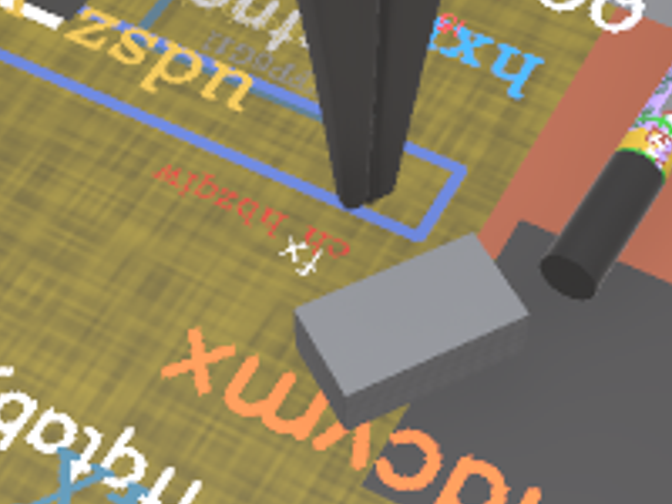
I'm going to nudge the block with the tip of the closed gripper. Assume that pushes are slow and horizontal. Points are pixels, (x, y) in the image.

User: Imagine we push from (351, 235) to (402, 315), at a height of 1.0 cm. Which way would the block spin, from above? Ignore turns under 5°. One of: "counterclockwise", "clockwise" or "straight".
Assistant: straight
